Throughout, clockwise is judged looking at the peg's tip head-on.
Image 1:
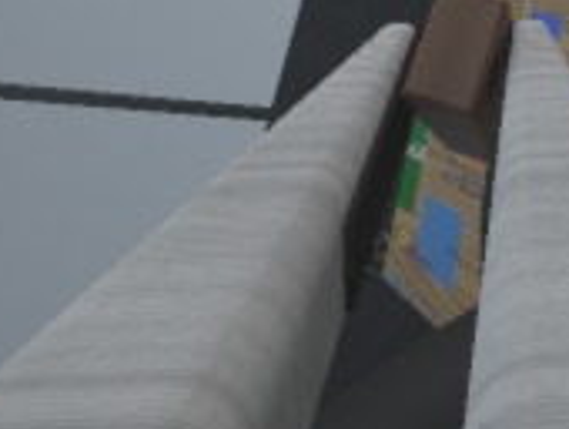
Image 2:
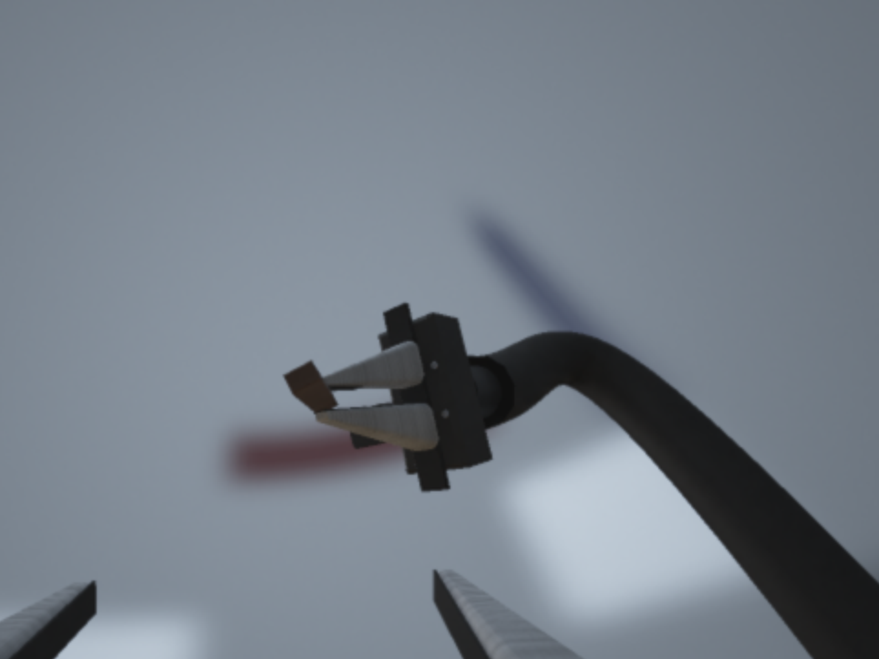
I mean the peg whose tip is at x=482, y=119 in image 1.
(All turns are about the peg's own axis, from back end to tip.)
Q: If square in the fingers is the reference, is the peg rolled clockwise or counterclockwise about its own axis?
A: counterclockwise
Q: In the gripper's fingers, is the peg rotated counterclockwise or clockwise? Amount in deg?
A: counterclockwise, 17°
